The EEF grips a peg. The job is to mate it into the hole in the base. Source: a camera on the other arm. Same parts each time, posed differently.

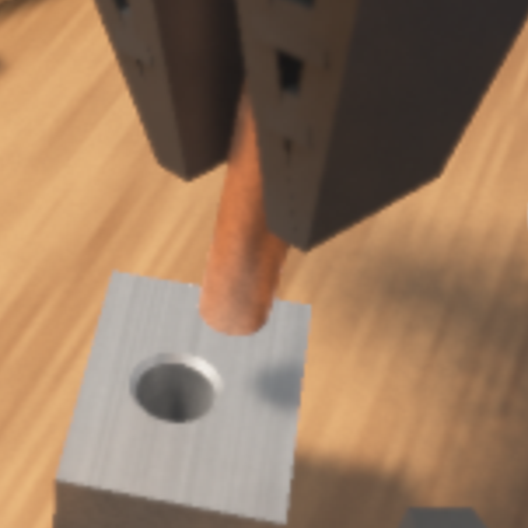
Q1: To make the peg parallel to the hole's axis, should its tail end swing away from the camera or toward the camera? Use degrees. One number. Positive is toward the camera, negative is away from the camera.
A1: -3

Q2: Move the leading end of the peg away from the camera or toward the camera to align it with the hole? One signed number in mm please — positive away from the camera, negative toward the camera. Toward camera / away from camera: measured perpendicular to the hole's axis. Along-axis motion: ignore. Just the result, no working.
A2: -1.1

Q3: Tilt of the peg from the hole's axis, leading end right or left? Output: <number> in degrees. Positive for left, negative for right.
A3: 1

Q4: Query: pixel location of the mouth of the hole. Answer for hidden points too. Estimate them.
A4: (176, 387)

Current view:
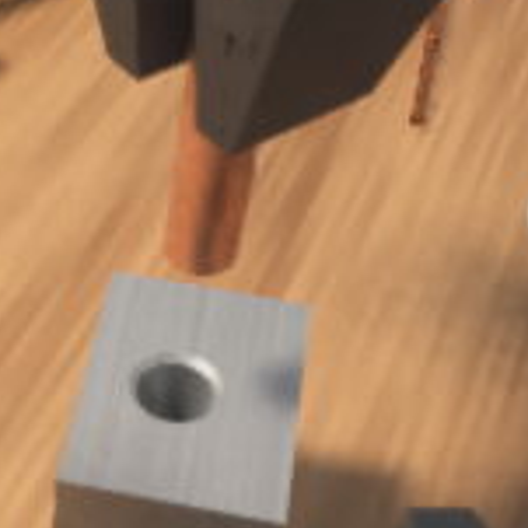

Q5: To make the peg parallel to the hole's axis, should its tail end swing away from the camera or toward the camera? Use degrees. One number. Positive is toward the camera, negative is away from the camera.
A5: 0

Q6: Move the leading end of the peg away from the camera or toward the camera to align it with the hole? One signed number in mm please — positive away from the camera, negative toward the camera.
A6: 0.0

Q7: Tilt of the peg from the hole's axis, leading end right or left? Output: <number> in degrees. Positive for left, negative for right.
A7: 0

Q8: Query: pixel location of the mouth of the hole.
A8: (176, 387)

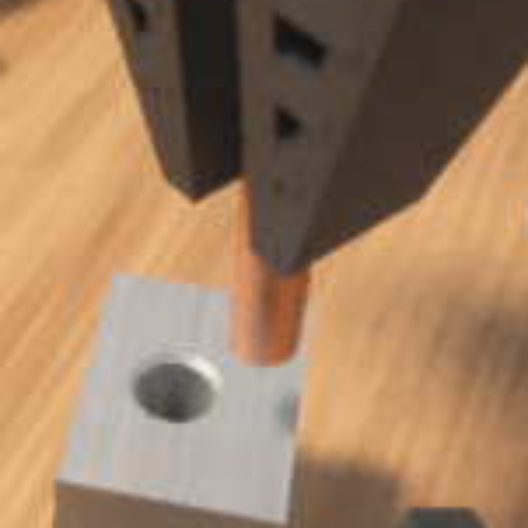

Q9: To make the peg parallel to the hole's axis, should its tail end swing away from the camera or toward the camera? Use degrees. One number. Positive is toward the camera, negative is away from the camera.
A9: -3

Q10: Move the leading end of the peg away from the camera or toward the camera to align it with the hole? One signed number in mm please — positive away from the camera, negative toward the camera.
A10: 2.2

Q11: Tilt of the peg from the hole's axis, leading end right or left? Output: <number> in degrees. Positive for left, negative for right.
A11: -5

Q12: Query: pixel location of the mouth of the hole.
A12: (176, 387)

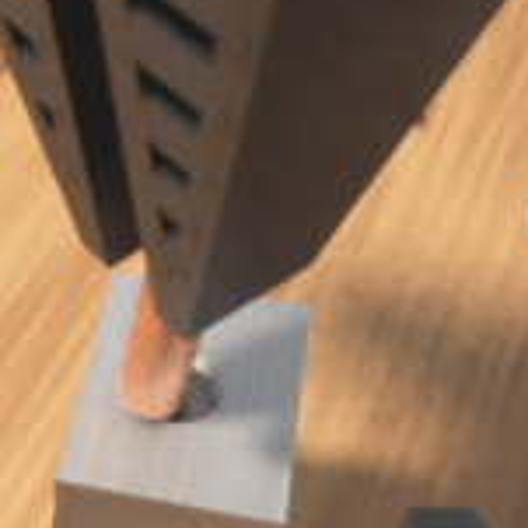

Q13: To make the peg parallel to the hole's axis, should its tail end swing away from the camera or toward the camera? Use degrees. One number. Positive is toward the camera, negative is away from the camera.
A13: 5

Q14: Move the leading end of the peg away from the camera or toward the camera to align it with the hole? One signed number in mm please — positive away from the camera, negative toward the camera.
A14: 2.5

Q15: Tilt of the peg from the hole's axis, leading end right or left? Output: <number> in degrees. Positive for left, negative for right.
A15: 5

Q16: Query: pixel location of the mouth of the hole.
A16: (176, 387)

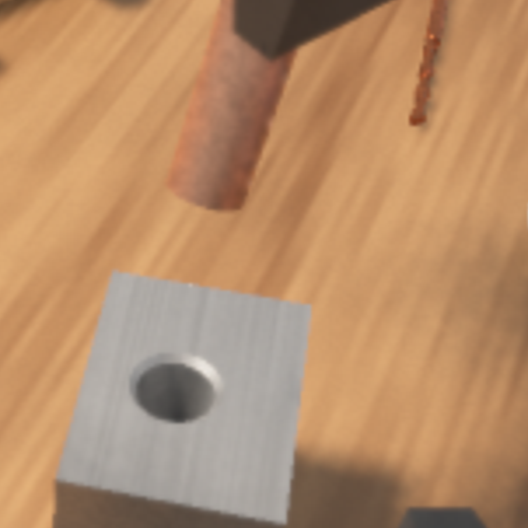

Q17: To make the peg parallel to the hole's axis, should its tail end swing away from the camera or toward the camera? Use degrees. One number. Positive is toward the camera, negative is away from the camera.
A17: 18

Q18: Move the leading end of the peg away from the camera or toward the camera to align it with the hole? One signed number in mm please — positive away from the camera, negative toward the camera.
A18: 1.7

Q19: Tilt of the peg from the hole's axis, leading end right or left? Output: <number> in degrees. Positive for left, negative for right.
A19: 8

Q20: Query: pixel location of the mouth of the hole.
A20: (176, 387)

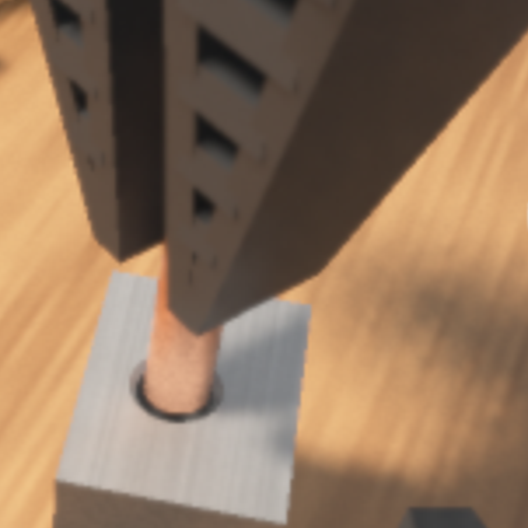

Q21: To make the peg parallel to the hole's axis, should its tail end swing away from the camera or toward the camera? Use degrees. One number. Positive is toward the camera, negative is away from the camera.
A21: 0

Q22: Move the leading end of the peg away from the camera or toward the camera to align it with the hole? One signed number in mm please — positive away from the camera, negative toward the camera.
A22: 0.3

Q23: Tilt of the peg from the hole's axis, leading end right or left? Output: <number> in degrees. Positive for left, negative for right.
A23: 0

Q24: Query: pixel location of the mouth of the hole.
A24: (176, 387)

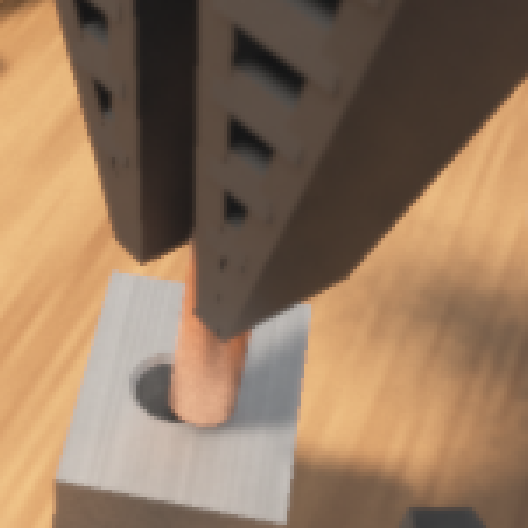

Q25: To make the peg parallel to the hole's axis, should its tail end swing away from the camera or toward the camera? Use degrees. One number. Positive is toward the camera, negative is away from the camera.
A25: 3

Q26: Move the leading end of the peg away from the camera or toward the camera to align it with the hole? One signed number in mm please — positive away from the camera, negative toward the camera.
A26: 2.1

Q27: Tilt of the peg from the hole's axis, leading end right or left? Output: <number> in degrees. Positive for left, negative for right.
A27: -1

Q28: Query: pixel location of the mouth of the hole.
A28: (176, 387)

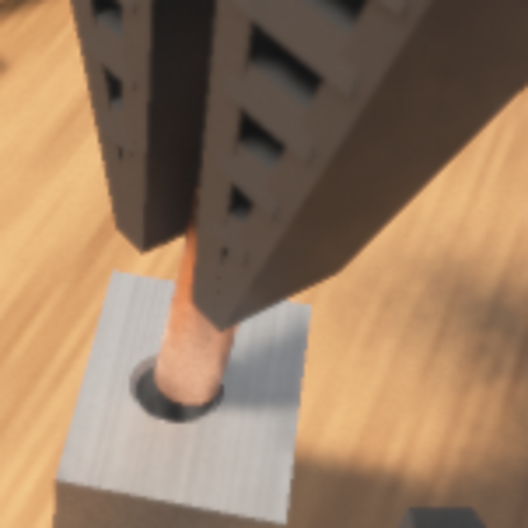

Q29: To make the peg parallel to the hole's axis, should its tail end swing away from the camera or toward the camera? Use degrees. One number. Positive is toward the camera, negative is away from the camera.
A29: -1

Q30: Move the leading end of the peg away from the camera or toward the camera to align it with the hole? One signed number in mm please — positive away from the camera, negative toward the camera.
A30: -0.8

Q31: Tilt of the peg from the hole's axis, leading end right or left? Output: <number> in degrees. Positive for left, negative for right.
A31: 3

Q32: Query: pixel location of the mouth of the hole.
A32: (176, 387)
